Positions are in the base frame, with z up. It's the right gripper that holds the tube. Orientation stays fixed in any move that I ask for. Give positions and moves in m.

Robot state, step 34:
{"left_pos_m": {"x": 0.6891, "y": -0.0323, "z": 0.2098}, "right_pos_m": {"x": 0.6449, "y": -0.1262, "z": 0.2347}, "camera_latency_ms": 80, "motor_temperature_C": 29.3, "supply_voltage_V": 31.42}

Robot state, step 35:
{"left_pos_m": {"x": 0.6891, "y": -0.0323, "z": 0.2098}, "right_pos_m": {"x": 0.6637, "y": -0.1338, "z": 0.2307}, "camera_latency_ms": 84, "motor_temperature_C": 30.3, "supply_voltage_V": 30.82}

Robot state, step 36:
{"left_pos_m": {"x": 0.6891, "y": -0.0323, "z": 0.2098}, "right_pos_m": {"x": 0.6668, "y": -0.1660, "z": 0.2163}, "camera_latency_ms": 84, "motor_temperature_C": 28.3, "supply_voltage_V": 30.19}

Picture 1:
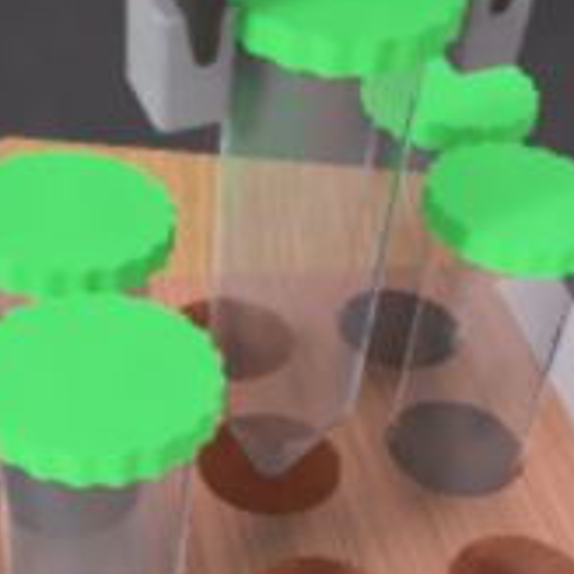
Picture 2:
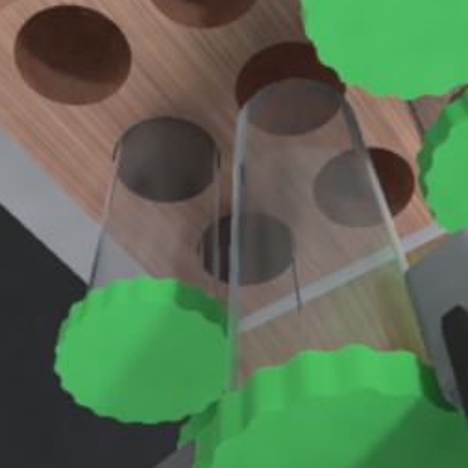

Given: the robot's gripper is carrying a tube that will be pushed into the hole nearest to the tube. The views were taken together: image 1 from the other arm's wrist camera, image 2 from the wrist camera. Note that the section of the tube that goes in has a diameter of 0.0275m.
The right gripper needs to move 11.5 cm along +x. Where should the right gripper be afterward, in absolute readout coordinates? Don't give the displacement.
{"x": 0.7818, "y": -0.1660, "z": 0.2163}
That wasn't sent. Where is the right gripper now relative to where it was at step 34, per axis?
{"x": 0.0219, "y": -0.0398, "z": -0.0184}
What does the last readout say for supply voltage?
30.19 V
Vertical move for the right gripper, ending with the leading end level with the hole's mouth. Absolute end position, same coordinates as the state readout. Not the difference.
{"x": 0.6668, "y": -0.1660, "z": 0.2154}
